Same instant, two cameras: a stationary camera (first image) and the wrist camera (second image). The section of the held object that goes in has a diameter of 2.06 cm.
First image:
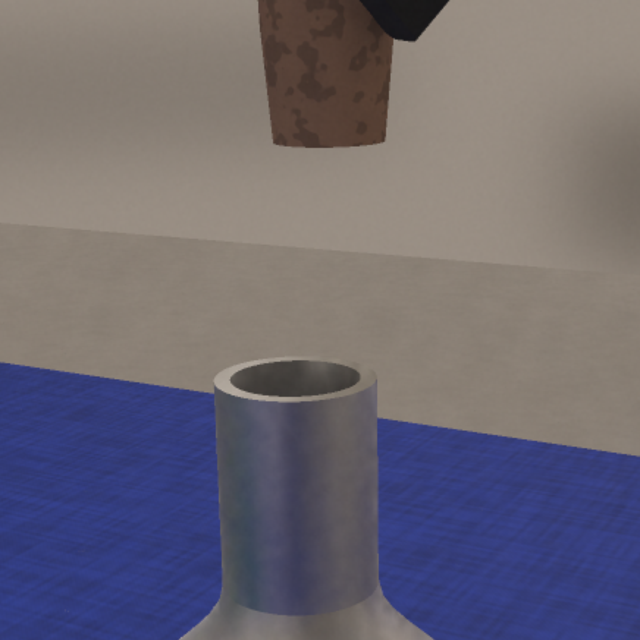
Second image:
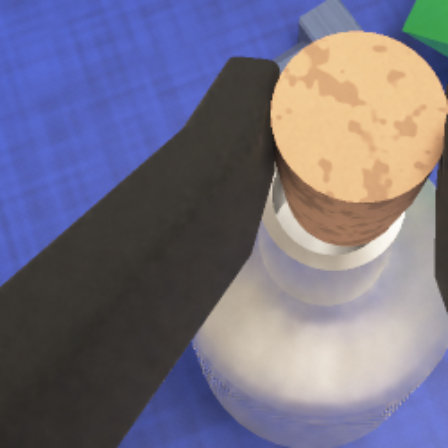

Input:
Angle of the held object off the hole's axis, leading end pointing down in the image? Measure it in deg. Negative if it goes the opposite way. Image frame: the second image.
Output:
0
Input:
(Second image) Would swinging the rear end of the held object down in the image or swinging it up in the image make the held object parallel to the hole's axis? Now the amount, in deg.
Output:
0 deg
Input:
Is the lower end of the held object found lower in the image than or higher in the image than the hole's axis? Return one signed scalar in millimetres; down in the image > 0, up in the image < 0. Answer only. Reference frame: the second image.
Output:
8
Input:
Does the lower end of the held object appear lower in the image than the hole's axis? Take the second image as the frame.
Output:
Yes
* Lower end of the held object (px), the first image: (329, 141)
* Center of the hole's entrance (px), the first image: (295, 377)
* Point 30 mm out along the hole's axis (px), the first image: (290, 191)
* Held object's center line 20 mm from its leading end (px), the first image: (326, 8)
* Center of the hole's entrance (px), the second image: (331, 194)
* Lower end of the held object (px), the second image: (344, 186)
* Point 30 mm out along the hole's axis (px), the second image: (340, 146)
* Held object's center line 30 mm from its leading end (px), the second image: (357, 125)
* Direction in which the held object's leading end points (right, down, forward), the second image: [0.04, 0.45, 0.89]
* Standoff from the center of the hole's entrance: 37 mm
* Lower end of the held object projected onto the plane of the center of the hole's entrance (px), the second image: (333, 240)
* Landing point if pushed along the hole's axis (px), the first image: (333, 368)
